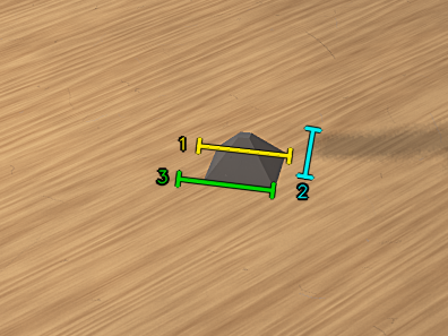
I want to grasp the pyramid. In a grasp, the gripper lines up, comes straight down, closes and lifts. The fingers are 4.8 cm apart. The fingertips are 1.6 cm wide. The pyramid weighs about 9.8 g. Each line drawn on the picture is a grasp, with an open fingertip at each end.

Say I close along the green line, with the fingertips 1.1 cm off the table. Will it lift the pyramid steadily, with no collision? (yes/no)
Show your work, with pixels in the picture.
Open fingertips: (178, 178) and (272, 190)
Way in: clear.
Between the pads: nothing. They close 1.7 cm to the side of it.
Answer: no
